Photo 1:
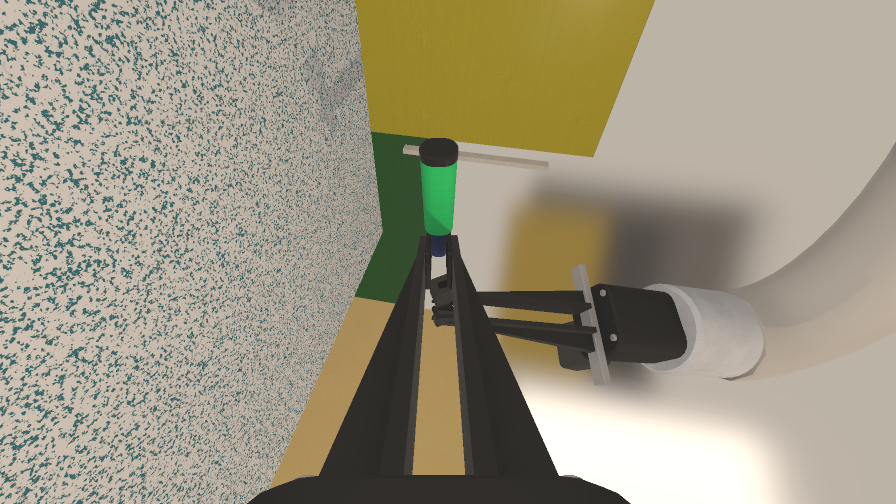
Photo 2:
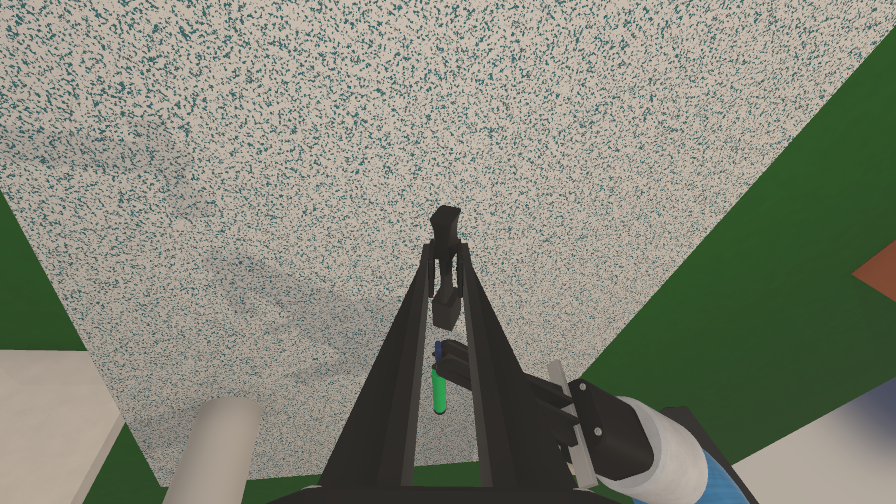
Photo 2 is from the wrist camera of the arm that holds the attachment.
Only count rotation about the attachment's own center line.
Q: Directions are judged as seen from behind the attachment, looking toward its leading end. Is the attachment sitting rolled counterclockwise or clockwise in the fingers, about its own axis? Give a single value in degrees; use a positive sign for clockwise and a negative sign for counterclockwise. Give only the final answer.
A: 22
